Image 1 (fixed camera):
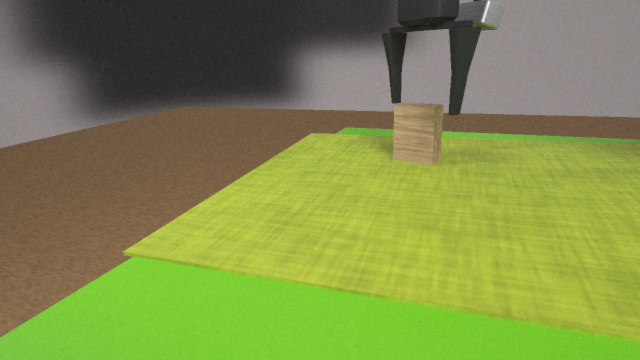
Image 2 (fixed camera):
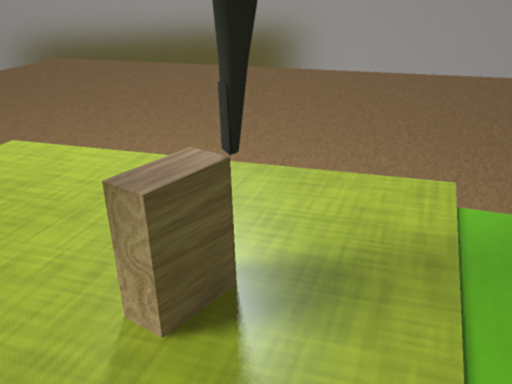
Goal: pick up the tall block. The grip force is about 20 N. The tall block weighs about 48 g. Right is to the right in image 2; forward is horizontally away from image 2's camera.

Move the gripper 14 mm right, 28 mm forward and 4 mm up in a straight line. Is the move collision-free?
Yes.
